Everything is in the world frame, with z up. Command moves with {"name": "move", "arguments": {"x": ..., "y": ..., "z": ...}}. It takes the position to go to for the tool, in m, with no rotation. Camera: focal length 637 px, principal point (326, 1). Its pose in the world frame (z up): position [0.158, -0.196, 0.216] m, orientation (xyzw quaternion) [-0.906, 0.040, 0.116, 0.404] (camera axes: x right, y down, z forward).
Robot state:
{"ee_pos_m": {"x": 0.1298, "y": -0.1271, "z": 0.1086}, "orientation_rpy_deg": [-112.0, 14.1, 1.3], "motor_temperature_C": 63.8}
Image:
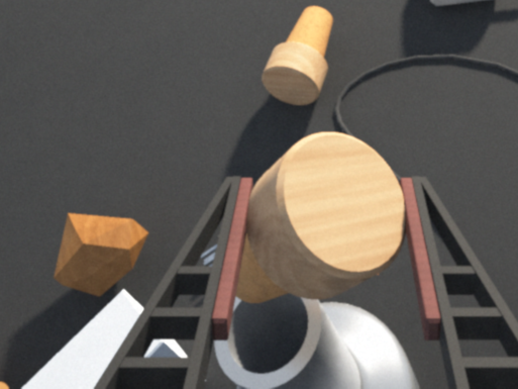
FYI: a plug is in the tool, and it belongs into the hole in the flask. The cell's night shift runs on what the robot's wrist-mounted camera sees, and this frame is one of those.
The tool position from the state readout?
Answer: {"x": 0.1298, "y": -0.1271, "z": 0.1086}

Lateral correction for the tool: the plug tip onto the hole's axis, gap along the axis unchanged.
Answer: {"name": "move", "arguments": {"x": 0.1283, "y": -0.1335, "z": 0.1086}}
